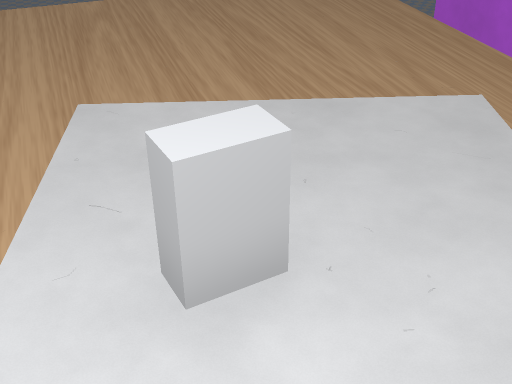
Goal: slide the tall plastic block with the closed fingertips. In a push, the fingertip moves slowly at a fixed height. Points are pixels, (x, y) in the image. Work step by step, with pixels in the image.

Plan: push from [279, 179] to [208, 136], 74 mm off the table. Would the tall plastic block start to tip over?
Center of mass: [221, 206]
The push is 74 mm up, and the edge of the base is 18 mm past the center of mass.
Tipping takes table friction over about 0.2, and most tables have more.
Answer: Yes.
